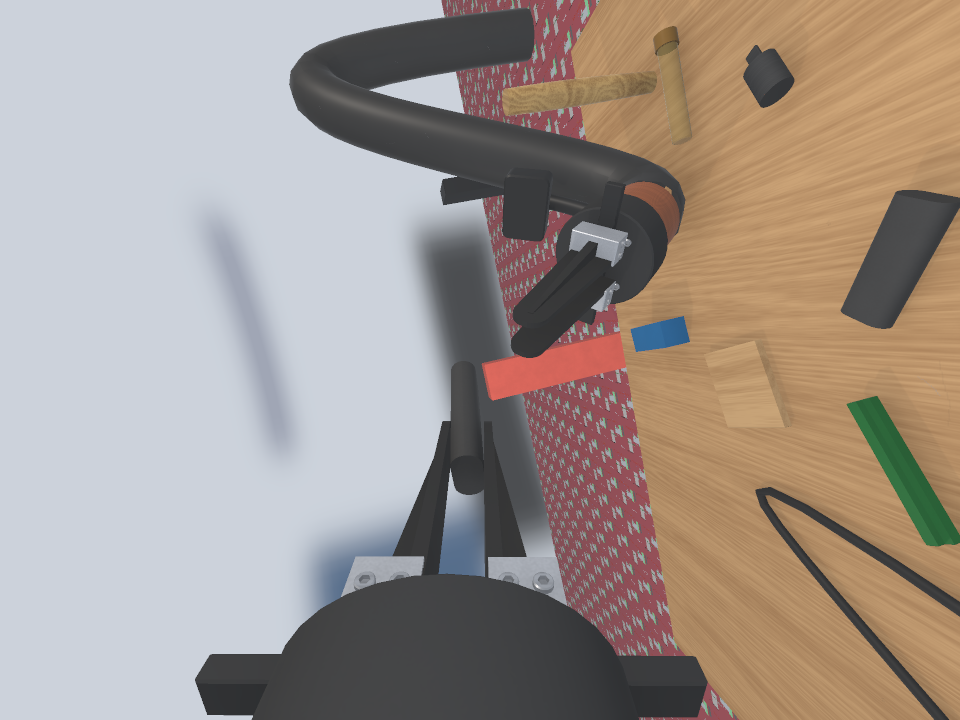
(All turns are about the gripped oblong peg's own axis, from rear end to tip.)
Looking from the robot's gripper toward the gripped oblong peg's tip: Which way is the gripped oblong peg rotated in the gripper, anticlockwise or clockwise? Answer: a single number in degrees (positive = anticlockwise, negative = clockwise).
6

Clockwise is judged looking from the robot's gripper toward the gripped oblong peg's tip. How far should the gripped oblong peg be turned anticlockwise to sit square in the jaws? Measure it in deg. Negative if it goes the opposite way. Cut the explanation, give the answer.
-6
